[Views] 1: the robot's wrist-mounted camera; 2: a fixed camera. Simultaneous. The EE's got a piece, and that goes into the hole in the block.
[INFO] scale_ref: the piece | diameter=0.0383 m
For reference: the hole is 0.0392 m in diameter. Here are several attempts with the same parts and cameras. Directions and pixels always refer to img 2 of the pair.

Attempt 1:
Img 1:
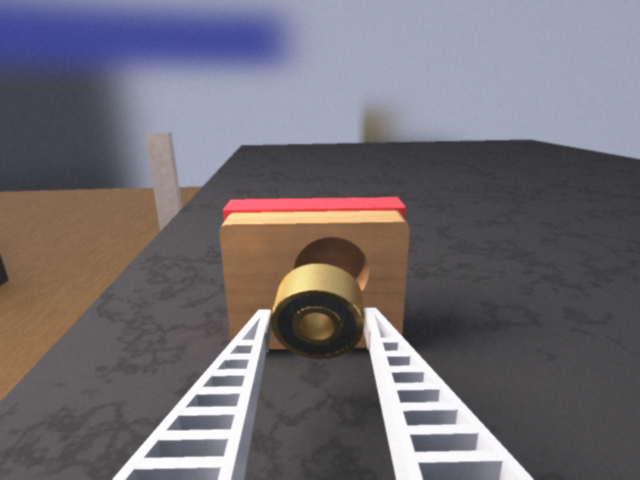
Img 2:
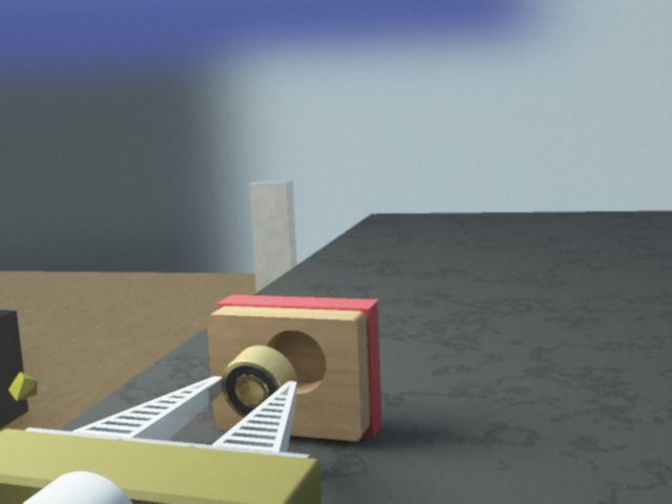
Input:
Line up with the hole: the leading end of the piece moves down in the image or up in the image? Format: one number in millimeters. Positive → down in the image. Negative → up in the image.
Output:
+0.1

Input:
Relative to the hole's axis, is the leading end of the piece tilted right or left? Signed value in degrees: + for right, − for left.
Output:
+5

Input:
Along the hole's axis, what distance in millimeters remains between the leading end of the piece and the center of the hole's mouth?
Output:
28.7 mm

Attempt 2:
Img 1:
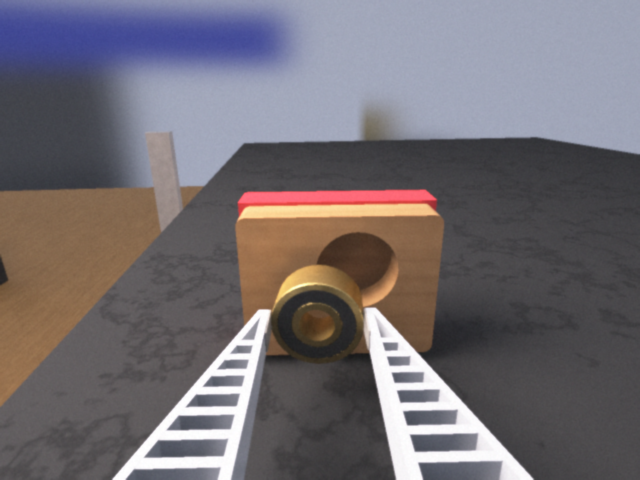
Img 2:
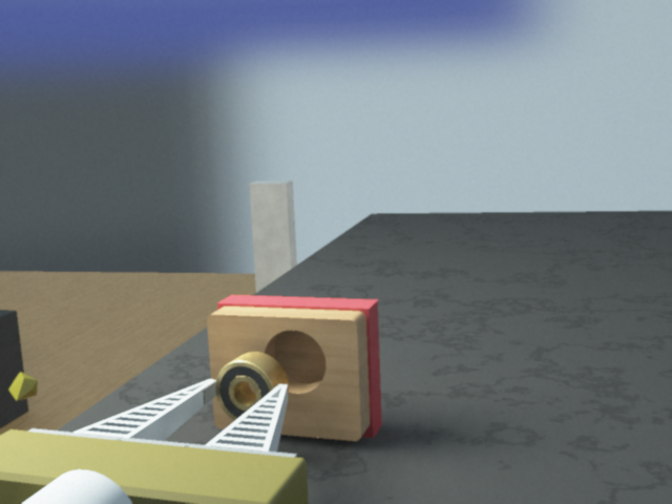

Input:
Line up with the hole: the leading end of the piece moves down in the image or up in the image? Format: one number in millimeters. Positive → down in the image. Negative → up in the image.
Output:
-10.7

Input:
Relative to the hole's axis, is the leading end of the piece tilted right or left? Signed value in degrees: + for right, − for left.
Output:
+5

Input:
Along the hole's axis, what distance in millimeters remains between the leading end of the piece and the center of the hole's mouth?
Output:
12.9 mm

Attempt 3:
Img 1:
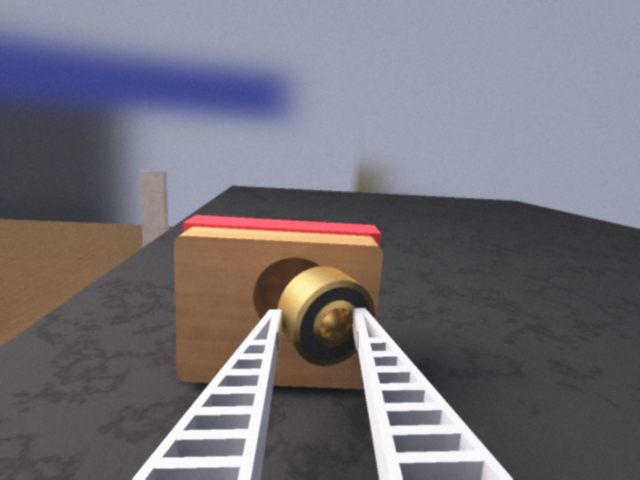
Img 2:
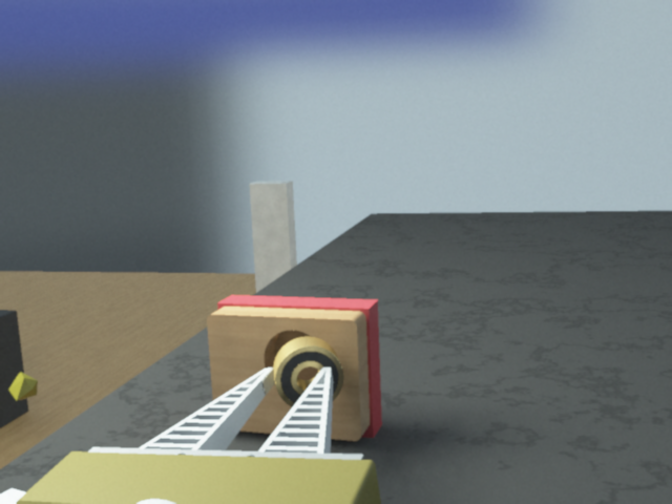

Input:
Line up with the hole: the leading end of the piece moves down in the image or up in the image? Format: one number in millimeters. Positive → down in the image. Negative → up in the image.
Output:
-0.1

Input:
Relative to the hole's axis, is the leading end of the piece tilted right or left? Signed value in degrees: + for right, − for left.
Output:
-25

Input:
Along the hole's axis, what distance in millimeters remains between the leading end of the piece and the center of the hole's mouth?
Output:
8.3 mm
